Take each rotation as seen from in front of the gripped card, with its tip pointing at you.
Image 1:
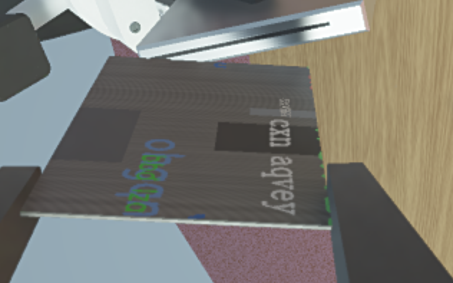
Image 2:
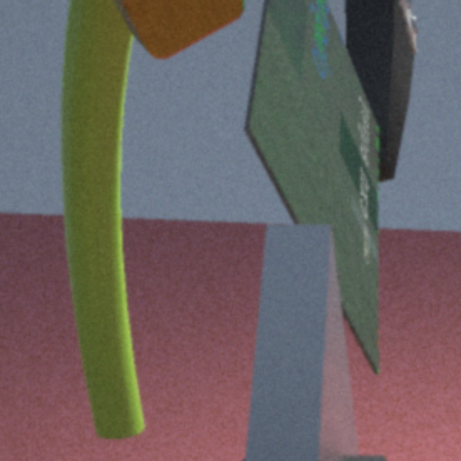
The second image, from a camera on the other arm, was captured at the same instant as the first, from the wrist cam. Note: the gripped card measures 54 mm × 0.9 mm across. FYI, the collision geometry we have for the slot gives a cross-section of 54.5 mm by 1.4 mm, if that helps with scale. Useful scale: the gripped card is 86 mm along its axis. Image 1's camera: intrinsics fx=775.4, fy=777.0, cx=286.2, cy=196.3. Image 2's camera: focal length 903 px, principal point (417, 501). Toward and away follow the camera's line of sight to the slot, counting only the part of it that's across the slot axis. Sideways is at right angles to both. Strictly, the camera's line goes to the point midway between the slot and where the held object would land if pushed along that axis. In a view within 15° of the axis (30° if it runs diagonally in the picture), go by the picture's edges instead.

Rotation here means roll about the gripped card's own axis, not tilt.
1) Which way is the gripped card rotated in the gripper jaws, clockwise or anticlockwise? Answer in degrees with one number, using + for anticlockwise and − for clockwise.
4
